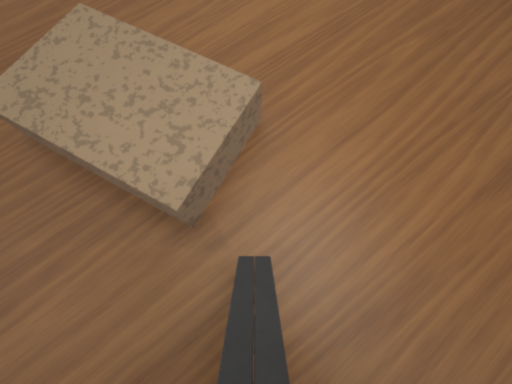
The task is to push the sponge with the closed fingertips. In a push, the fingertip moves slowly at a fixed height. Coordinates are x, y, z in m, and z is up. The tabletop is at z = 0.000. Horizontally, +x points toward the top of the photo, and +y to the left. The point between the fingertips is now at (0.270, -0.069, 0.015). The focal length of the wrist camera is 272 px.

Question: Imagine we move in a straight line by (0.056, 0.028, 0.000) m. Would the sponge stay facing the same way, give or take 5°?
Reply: No

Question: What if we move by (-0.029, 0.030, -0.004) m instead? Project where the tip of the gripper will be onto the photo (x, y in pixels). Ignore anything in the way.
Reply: (172, 351)
